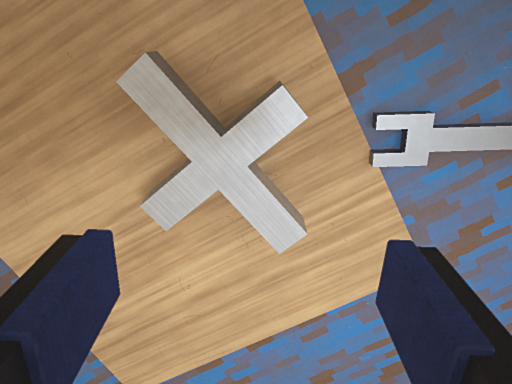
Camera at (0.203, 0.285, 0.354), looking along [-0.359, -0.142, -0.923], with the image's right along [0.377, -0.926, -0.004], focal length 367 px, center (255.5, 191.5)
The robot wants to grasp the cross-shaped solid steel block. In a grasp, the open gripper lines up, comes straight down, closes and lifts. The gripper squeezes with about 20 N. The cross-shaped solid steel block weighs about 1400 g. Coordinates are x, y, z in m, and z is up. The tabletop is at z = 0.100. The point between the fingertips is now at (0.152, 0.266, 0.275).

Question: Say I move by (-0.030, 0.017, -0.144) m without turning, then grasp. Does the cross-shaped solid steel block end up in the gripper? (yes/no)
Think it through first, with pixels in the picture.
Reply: Open fingertips: (159, 163) and (264, 167)
Their height above the table: 0.032 m
Way in: clear.
Between the pads: nothing. They close 0.004 m short of it.
Answer: no
